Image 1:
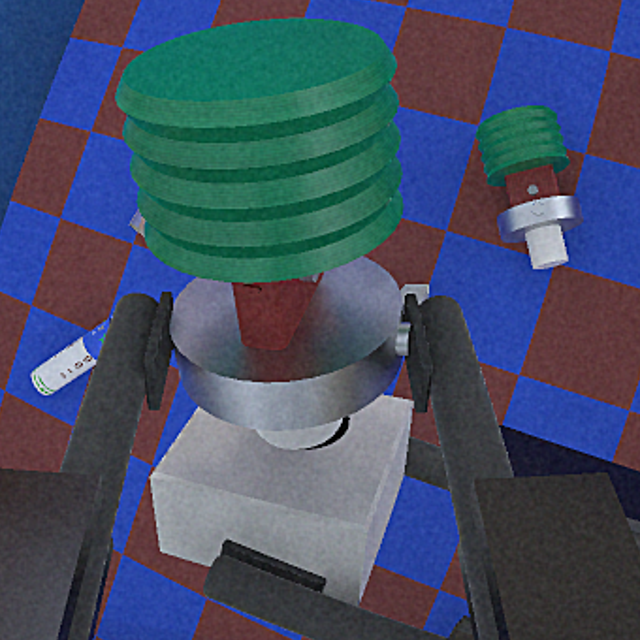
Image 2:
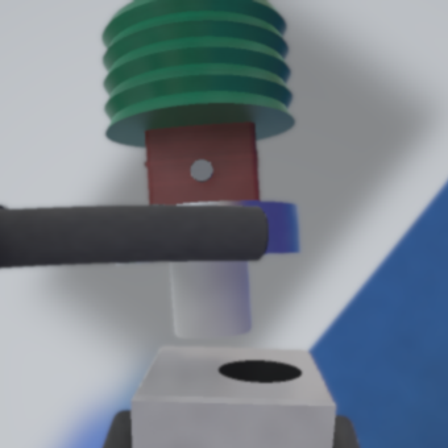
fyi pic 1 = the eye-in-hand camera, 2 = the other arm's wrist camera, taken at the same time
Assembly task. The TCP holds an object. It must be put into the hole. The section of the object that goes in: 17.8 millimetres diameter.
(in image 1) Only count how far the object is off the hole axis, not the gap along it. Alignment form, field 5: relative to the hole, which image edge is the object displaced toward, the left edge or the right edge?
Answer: Left edge
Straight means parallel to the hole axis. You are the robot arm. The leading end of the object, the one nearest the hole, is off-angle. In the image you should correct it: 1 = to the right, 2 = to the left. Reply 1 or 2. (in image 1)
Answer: 2
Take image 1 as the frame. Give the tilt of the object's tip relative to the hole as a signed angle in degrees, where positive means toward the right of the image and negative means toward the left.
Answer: +6°
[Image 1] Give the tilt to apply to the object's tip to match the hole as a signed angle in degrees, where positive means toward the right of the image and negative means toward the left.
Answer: -6°
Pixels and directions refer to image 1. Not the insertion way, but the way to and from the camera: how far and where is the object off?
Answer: 11.5 mm too close to the camera
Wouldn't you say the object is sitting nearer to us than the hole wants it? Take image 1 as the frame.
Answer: Yes
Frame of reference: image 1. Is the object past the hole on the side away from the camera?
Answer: No
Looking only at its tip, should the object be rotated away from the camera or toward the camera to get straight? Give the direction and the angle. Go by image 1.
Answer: Toward the camera, 3°
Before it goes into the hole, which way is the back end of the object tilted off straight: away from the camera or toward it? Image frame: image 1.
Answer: The back end is tilted 3° toward the camera.
